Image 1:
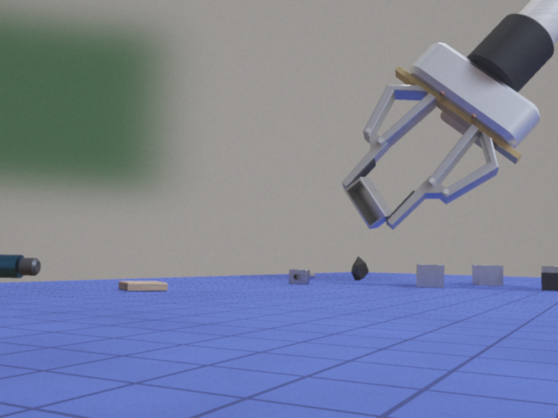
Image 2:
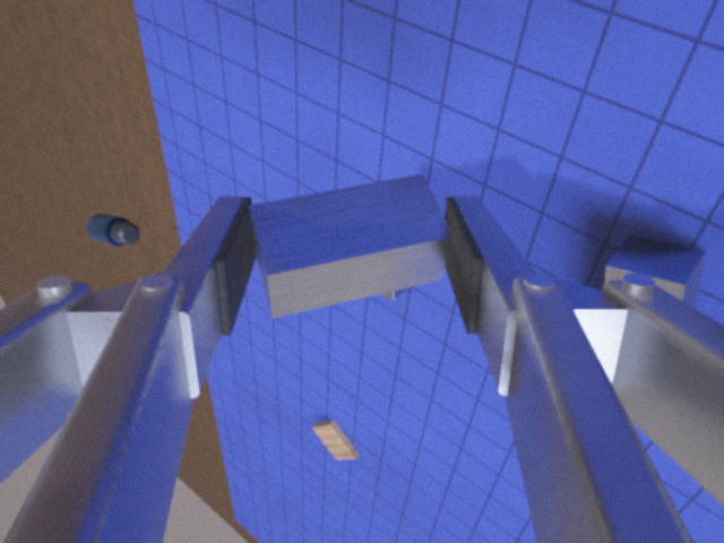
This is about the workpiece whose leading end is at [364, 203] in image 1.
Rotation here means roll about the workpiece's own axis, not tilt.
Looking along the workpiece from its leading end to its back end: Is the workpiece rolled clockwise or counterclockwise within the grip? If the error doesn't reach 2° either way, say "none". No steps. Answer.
clockwise

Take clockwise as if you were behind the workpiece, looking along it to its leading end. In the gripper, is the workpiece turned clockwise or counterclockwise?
counterclockwise

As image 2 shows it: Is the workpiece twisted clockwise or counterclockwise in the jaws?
counterclockwise

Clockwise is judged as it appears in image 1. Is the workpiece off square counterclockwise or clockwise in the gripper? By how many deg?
clockwise, 16°
